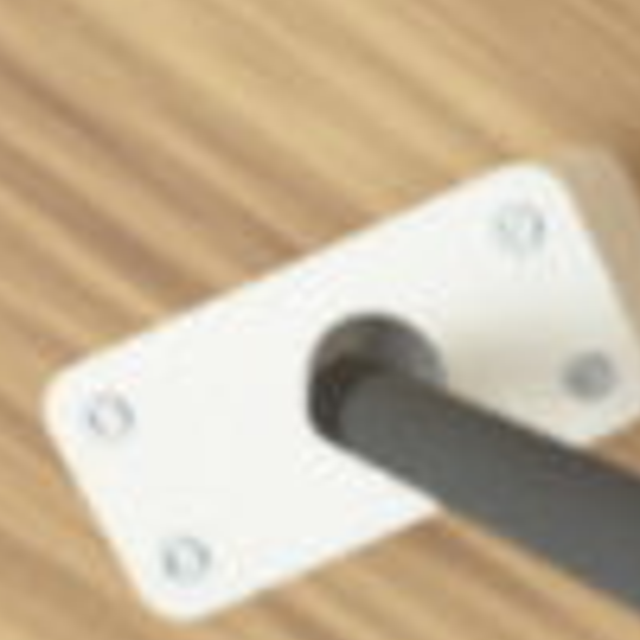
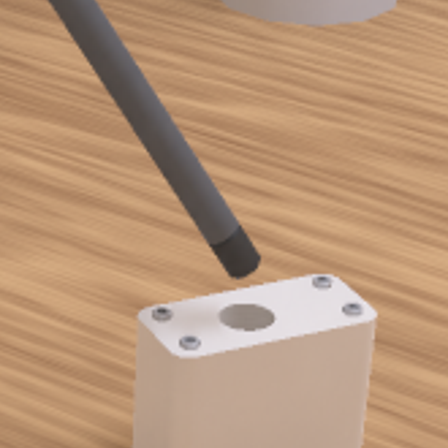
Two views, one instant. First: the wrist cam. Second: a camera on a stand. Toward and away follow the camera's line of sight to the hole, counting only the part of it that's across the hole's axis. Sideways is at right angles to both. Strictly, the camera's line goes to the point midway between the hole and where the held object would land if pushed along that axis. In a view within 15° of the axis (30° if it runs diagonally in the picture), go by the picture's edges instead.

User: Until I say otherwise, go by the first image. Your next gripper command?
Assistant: Swing the grasped pen's rear end 18 degrees toward the top of the picture and 29 degrees away from the viewer, pivoting on its leading end. Then slide it straight in.
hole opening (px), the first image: (375, 382)
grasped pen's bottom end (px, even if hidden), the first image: (347, 399)
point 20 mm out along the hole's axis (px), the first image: (316, 419)
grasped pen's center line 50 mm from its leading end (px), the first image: (589, 517)
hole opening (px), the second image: (246, 316)
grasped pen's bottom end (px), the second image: (247, 269)
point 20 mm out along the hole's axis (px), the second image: (252, 240)
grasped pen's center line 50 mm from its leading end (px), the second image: (134, 96)
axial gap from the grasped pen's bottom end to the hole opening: 12.7 mm
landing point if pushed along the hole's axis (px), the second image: (243, 317)
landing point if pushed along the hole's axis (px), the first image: (383, 377)
